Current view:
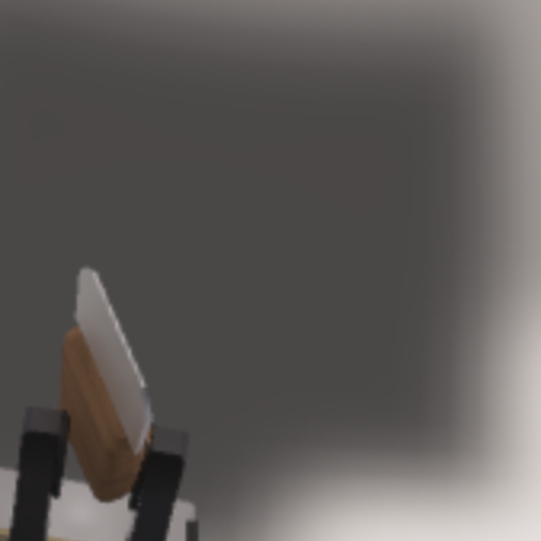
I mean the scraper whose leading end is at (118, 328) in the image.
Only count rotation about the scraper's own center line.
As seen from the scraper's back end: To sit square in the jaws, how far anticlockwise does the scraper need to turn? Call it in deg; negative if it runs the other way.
32
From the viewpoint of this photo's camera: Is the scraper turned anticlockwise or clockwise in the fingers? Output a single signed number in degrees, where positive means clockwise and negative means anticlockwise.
-32
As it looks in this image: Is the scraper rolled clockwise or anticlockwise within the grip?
anticlockwise
